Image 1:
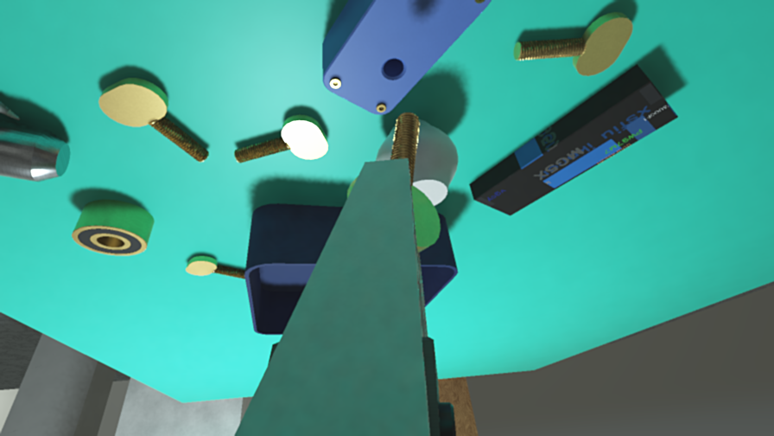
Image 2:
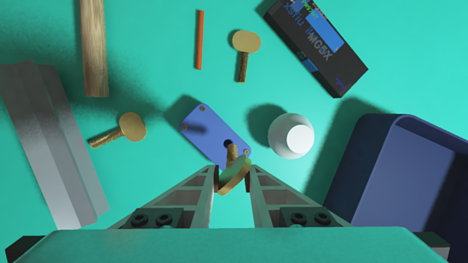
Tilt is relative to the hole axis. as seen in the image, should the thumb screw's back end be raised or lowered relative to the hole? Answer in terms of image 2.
it should be raised.
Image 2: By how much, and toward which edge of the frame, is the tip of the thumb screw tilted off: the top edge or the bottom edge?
13° toward the top edge
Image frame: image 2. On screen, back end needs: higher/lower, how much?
Higher, 13°
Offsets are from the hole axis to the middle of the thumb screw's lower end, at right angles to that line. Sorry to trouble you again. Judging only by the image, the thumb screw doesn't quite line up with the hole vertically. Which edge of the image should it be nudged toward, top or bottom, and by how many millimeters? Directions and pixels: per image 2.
Bottom, 1 mm
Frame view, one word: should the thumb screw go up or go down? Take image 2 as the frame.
down
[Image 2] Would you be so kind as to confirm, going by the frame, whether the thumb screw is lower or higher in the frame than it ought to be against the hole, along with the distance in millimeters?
Higher, 1 mm
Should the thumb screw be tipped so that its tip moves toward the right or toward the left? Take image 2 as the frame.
Its tip should move toward the left.
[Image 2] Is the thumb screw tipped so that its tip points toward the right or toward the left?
Its tip points toward the right.
